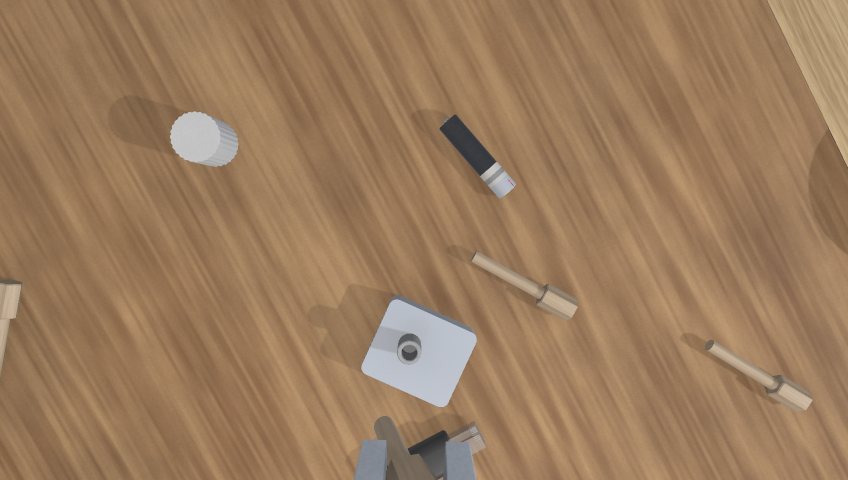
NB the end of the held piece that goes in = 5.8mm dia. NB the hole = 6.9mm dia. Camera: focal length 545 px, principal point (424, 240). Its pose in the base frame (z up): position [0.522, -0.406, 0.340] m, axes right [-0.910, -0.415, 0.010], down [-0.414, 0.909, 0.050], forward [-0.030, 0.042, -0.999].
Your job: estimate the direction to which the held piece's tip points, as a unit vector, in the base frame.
[0.14, 0.15, -0.98]
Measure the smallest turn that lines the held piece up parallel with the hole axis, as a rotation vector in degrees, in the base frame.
[-9, 8, 0]
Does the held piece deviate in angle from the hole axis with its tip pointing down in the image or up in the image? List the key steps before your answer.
Tip at (384, 426)
30 mm back along its center line: (401, 466)
If it were straight, that would be at (375, 478)
The difference has a component of 10.5 px up in the image
At about 4.33 px/mm, that's 10.5 / 4.33 = 2.4 mm
Its rear end leans asin(2.4 / 30) = 5° that way, so its tip points down in the image
Answer: Down
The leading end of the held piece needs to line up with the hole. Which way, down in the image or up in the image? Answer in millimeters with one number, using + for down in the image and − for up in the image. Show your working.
Tip at (384, 426), hole at (409, 352)
Gap along the axis ≈ 86.2 mm
Pushed straight in, it lands at (396, 349)
Its miss has a component of 3.7 px up in the image
Scale that way ≈ 2.26 px/mm
Offset = 3.7 / 2.26 = 1.6 mm
Answer: 1.6
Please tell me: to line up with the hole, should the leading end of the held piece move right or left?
Right
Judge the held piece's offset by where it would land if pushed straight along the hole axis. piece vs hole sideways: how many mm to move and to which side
5.4 mm, right
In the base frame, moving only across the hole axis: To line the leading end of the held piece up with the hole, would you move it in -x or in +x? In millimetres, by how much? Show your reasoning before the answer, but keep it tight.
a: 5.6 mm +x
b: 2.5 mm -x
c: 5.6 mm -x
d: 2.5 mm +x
Move right ≈ 5.4 mm, along [-0.91, -0.41, 0.00]
Move down in the image ≈ 1.6 mm, along [-0.41, 0.91, 0.00]
x: 5.4 × -0.91 + 1.6 × -0.41 = -5.6 mm
Answer: c
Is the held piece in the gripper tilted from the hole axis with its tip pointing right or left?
Left
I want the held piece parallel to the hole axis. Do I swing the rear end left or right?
Left
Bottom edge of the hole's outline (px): (409, 360)
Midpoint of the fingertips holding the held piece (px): (415, 469)
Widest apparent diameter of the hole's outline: 16 px
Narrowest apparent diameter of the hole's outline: 15 px
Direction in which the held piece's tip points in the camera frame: [-0.20, 0.03, 0.98]
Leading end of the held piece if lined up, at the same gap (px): (403, 432)
